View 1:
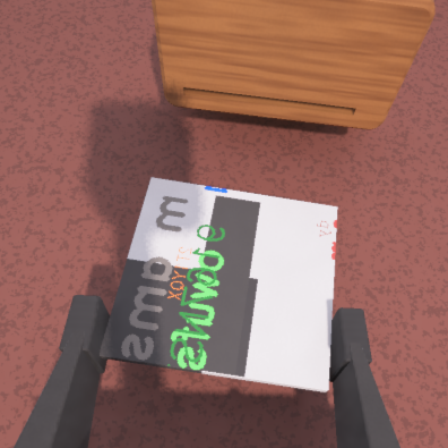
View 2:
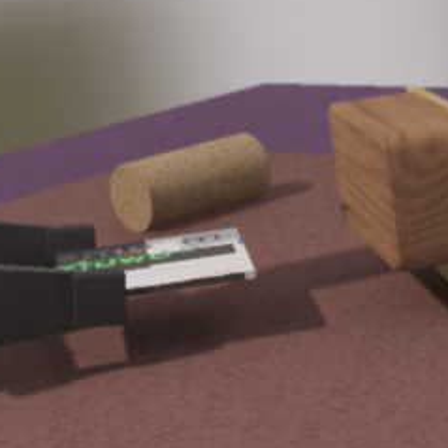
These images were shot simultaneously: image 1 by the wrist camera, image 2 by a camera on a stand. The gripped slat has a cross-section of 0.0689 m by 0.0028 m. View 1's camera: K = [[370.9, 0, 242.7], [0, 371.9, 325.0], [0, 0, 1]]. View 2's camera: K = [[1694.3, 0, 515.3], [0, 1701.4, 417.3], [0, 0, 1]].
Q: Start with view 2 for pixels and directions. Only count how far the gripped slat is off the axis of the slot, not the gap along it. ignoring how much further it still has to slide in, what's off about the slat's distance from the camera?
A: it's too far
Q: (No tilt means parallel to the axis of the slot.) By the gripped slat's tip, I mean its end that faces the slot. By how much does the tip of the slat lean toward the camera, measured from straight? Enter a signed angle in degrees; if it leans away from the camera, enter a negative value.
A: 3°
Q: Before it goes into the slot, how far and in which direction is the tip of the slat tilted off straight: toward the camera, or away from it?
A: 3° toward the camera
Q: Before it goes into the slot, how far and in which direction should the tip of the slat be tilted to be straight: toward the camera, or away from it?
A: 3° away from the camera
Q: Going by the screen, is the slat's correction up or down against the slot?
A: The correction is up on the screen.
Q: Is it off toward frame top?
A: No
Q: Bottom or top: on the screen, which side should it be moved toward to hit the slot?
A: top
